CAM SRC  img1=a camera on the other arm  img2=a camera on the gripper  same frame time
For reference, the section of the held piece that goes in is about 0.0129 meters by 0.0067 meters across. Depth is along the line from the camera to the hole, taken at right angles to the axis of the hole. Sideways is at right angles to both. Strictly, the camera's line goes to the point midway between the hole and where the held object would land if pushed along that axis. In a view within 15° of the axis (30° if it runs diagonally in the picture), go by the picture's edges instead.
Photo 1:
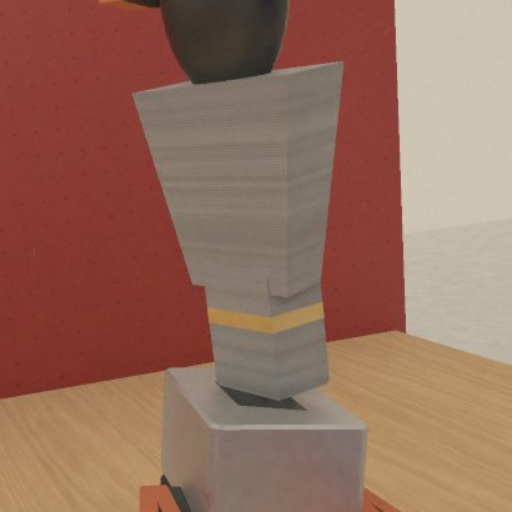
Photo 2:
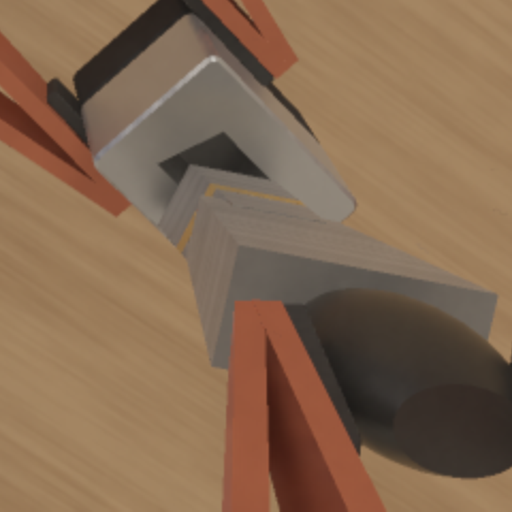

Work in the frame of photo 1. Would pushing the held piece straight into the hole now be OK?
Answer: Not yet. Tilt the held piece's rear end 9° right and 8° away from the camera, pivoting on its leading end. Twist it 33° clockwise, as seen from its rear end. Shift the held piece 1.0 mm left and 1.2 mm toward the camera. Then guide it straight in.
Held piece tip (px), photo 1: (265, 383)
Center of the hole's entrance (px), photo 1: (255, 392)
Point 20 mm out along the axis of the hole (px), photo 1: (264, 224)
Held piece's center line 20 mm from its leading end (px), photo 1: (246, 220)
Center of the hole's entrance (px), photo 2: (227, 185)
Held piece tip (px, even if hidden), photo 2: (223, 203)
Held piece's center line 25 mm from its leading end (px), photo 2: (307, 283)
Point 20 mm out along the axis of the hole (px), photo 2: (272, 284)
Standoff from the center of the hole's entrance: 0.9 mm
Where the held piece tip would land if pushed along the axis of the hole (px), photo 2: (222, 198)
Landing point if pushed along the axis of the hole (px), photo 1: (265, 391)
